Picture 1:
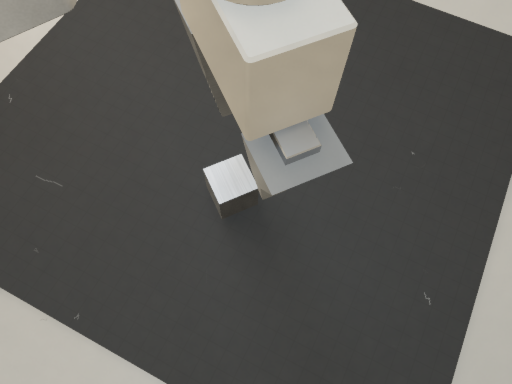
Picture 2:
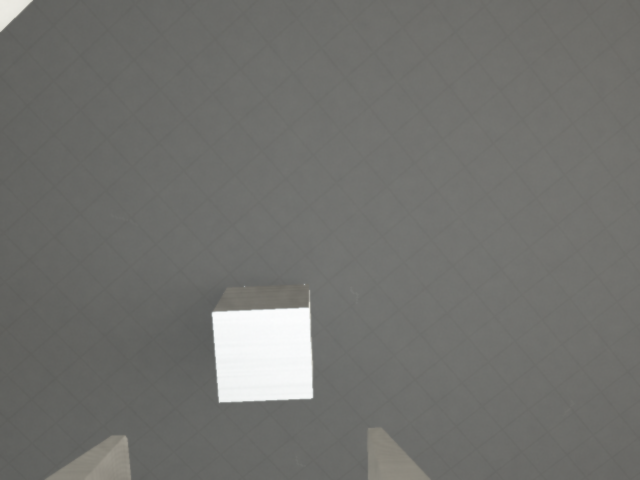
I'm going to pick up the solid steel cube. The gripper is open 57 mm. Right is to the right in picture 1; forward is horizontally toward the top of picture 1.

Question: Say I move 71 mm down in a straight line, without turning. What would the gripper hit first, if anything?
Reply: The table
